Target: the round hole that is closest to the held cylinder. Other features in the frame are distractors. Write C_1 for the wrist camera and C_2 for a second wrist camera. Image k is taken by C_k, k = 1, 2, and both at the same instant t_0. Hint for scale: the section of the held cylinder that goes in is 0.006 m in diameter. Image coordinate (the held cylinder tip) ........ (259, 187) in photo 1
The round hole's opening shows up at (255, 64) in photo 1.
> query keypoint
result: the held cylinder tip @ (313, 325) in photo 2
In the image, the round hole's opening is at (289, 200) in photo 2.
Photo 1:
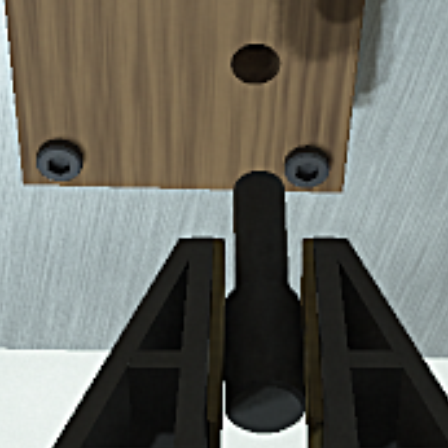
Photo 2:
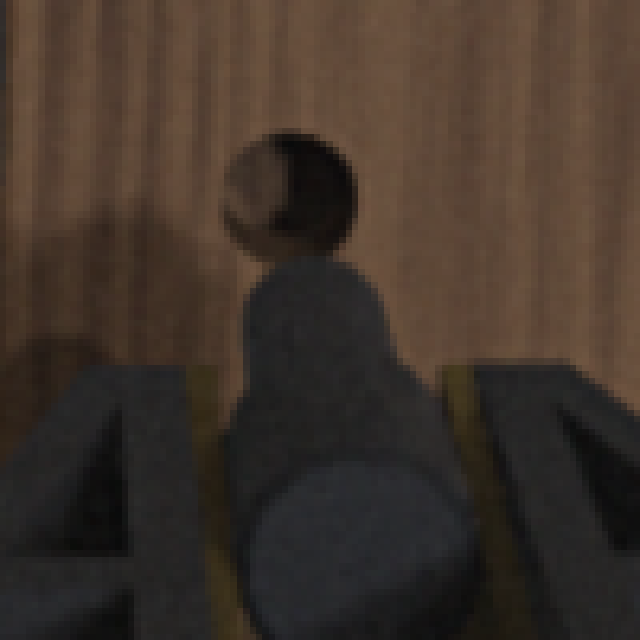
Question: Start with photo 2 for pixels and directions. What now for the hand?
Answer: It's lined up and straight, so slide it straight in.
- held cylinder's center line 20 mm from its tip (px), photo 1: (262, 310)
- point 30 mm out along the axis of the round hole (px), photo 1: (258, 220)
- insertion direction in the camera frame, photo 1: [-0.01, -0.72, 0.70]
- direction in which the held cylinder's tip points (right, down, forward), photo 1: [-0.02, -0.72, 0.70]
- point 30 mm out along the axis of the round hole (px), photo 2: (324, 360)
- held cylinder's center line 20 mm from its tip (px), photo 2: (337, 456)
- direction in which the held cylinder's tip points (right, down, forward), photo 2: [0.01, -0.12, 0.99]
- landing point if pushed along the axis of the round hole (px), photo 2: (286, 200)
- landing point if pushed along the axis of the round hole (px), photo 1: (256, 64)
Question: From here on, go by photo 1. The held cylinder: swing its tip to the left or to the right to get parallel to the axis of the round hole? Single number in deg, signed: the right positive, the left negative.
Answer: 0
